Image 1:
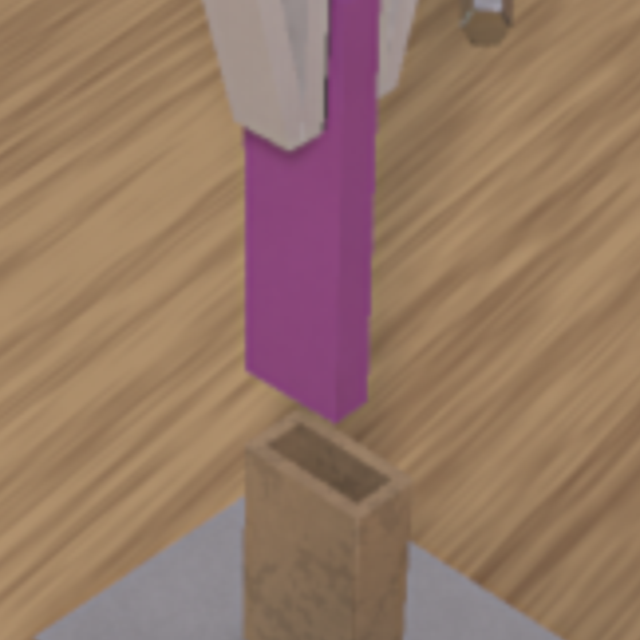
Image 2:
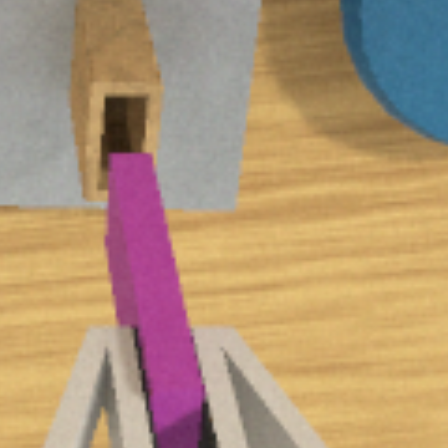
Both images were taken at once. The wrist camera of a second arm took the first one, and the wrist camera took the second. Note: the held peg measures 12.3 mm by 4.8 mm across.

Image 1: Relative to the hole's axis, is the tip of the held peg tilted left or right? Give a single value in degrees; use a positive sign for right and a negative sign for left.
1
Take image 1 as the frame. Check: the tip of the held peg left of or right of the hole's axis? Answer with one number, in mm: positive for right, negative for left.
-3
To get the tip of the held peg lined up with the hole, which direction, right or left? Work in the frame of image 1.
Right
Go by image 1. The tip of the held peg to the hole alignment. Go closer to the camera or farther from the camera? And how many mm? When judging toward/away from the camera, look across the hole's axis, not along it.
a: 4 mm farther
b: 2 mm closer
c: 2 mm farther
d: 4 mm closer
b
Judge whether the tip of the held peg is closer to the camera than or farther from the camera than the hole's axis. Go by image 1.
Farther
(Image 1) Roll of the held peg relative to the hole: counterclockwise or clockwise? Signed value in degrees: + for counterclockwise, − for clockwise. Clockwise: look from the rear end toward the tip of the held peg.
1
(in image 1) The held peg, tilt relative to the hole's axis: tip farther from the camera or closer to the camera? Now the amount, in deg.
0°
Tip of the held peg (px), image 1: [305, 386]
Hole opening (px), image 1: [328, 462]
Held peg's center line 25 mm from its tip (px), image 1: [308, 180]
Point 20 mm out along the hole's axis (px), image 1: [334, 306]
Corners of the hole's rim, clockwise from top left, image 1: [265, 445], [301, 421], [392, 479], [357, 504]
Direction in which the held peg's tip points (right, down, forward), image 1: [-0.02, 0.80, 0.60]
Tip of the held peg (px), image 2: [127, 199]
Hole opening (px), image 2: [122, 143]
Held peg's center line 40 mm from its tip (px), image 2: [164, 395]
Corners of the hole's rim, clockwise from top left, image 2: [104, 95], [148, 96], [140, 190], [97, 189]
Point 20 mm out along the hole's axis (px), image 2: [138, 224]
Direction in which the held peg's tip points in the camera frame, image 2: [0.00, -0.51, 0.86]
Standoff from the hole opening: 8 mm
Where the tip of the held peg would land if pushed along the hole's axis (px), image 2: [121, 168]
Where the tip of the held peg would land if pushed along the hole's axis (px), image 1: [303, 447]
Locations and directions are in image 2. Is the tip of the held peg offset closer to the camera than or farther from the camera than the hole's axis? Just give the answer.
Farther
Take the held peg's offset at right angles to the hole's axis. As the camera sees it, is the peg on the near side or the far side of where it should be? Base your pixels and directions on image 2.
the far side
